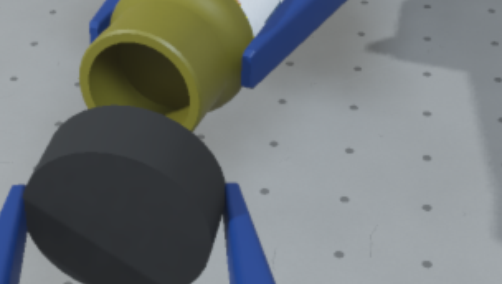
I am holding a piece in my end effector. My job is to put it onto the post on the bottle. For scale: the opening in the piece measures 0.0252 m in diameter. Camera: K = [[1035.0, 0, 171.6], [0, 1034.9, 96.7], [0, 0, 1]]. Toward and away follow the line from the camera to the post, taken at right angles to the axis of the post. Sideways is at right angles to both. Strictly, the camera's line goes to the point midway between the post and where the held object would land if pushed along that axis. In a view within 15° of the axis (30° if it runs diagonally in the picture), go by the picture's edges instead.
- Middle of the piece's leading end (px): (135, 179)
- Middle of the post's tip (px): (138, 92)
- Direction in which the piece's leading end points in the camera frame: [0.24, -0.59, 0.77]
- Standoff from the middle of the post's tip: 21.9 mm
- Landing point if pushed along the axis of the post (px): (185, 115)
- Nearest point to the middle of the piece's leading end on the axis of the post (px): (84, 153)
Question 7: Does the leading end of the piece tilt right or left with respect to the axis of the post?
Left
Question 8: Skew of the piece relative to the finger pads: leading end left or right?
Right
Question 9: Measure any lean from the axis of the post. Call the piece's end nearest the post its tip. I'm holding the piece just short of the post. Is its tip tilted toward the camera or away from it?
Toward the camera.
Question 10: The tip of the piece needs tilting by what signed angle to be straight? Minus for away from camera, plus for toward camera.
-1.9°
